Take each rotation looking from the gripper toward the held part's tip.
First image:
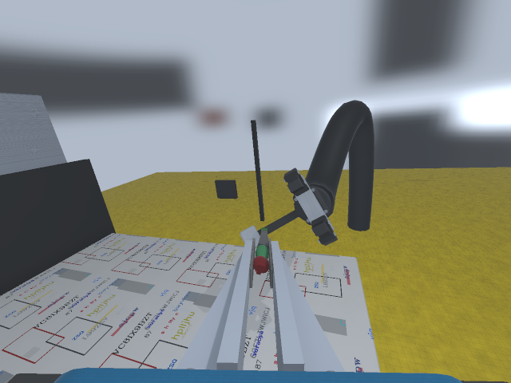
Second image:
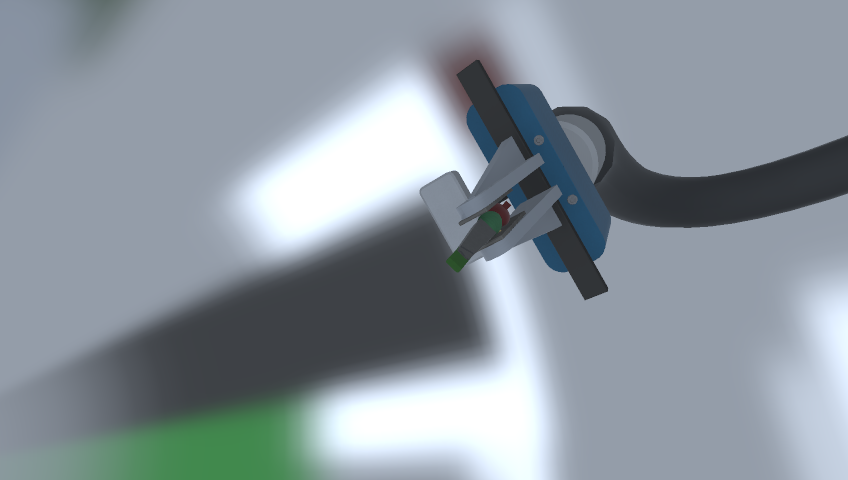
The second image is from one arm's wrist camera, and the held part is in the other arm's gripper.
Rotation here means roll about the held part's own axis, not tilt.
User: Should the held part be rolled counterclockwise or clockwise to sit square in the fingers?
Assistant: Counterclockwise
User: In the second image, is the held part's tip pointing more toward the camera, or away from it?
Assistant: Toward
